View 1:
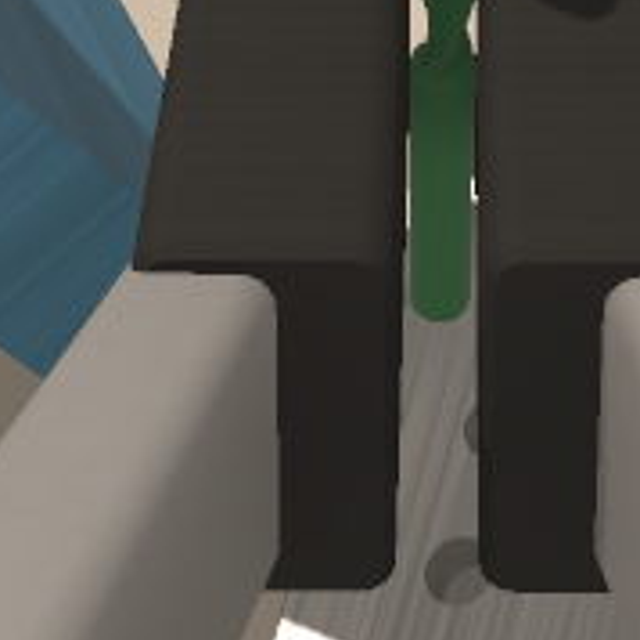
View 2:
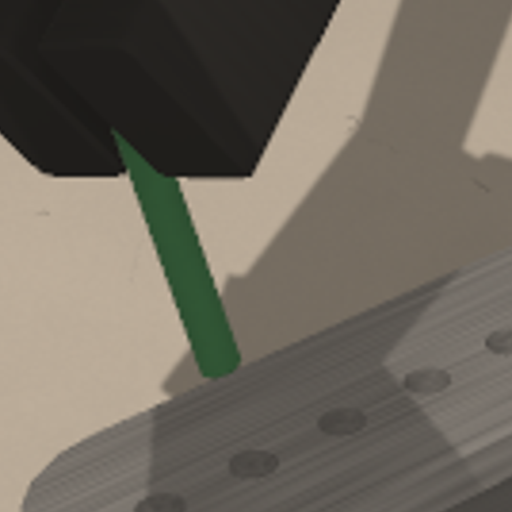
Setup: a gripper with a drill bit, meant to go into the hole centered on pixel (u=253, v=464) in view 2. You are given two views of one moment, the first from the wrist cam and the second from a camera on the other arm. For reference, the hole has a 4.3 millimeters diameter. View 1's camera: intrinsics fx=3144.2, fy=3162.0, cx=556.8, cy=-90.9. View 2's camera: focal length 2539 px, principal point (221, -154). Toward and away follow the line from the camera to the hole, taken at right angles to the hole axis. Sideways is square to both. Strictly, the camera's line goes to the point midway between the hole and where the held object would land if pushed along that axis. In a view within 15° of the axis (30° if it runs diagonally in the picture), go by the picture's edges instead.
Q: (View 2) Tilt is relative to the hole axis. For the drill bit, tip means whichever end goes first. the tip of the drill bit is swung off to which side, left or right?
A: right

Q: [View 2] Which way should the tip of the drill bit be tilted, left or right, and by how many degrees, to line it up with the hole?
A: Left, 13.0 degrees

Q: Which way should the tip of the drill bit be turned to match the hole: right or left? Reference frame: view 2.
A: Left

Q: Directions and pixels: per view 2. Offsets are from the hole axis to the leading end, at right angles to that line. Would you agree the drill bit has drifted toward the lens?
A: Yes

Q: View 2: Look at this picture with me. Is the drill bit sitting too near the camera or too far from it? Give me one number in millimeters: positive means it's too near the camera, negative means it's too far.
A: +2.9 mm

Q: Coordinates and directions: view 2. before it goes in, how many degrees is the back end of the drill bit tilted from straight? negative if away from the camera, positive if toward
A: -8.2°

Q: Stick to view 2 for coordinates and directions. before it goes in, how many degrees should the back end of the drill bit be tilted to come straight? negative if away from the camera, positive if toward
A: +8.2°

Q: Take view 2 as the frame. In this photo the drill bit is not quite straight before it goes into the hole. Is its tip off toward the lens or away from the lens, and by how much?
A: Toward the lens, 8.2°

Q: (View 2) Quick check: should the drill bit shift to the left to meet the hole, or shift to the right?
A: It should shift to the right.
